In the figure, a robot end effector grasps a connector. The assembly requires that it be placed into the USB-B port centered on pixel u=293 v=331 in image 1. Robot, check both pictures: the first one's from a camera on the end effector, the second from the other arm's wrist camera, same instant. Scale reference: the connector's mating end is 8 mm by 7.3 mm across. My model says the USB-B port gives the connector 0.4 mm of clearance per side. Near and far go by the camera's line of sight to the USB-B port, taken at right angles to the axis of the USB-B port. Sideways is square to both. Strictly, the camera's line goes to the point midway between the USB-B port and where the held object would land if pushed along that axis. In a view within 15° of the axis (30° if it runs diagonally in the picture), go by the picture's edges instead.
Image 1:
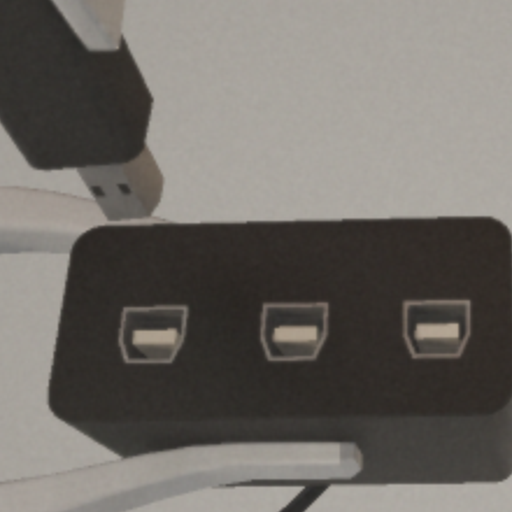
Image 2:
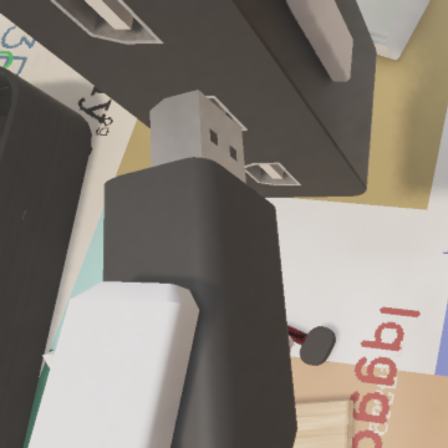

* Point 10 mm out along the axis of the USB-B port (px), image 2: (198, 164)
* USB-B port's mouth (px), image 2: (206, 114)
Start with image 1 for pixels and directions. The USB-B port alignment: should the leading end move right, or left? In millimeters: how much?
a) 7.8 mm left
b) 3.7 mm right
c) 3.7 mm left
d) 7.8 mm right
d
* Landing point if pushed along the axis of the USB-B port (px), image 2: (211, 24)
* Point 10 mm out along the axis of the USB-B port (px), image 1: (275, 302)
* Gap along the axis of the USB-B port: 14.7 mm
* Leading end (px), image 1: (133, 201)
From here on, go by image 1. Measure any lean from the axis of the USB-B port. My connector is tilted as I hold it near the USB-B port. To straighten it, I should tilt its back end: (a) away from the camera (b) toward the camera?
b
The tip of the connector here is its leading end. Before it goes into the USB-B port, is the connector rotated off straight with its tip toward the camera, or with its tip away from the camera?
It's rotated with its tip toward the camera.
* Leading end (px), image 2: (194, 115)
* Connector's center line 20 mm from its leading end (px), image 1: (63, 80)
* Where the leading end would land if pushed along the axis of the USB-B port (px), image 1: (174, 253)
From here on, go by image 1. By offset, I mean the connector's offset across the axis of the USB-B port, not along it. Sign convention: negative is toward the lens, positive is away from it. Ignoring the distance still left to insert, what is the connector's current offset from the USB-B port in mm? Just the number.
22.5
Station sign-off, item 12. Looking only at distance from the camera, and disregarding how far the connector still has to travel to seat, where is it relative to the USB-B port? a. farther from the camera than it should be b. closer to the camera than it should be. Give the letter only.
a
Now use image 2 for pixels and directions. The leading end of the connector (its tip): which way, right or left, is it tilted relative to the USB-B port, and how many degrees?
Left, 9°
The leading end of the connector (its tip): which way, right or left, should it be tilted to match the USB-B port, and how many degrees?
Right, 9°
